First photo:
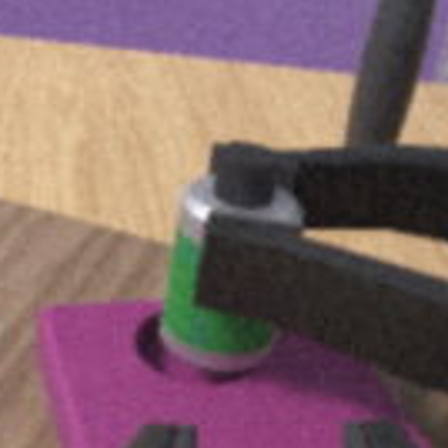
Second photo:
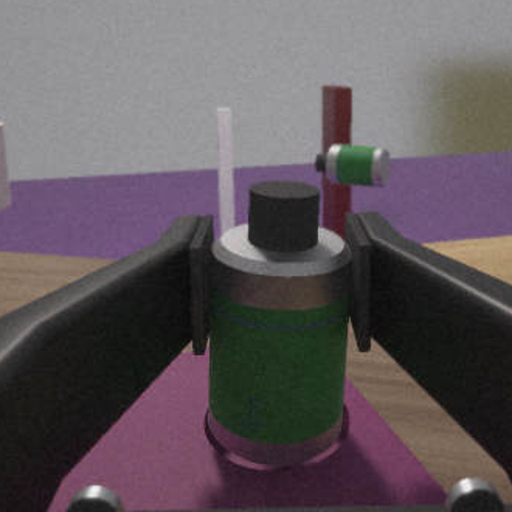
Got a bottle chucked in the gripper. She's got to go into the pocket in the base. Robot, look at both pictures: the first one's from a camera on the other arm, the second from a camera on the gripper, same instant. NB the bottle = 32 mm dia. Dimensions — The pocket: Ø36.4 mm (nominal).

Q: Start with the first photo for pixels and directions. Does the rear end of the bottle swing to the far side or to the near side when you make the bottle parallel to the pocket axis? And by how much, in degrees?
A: 3° to the near side

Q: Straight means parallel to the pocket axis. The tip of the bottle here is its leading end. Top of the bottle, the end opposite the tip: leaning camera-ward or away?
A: Away

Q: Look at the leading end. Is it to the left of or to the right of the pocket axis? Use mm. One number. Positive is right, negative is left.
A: 5.1

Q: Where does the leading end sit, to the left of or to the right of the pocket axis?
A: right
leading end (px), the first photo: (216, 342)
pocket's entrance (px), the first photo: (197, 344)
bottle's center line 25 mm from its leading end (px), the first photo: (230, 266)
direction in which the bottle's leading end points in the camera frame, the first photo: [-0.18, 0.85, 0.50]
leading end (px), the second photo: (274, 423)
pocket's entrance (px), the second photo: (276, 416)
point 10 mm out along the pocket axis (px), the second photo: (276, 379)
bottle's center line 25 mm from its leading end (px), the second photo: (278, 325)
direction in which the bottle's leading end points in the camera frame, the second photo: [-0.04, 0.99, 0.15]
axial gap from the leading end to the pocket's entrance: 1.9 mm
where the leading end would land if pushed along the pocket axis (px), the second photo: (274, 430)
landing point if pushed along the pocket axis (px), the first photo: (215, 348)

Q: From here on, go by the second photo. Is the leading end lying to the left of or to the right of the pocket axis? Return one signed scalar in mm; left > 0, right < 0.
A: 0.5
